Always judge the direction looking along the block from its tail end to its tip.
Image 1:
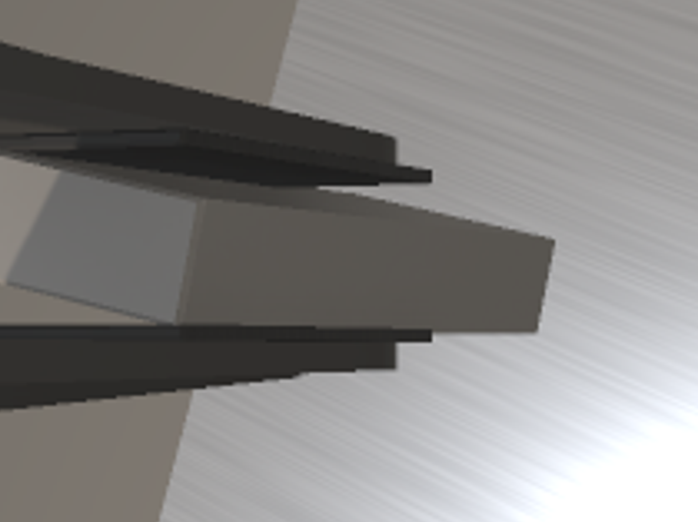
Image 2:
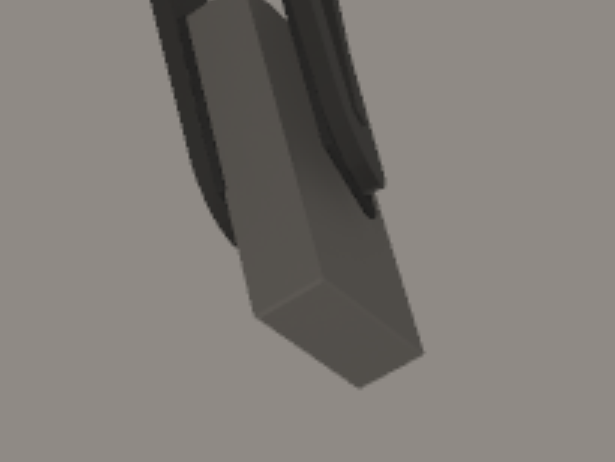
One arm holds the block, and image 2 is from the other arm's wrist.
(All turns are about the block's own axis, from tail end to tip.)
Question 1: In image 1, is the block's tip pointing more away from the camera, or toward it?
away

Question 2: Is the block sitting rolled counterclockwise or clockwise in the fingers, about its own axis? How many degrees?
12.5 degrees clockwise

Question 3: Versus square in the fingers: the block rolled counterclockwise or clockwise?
clockwise
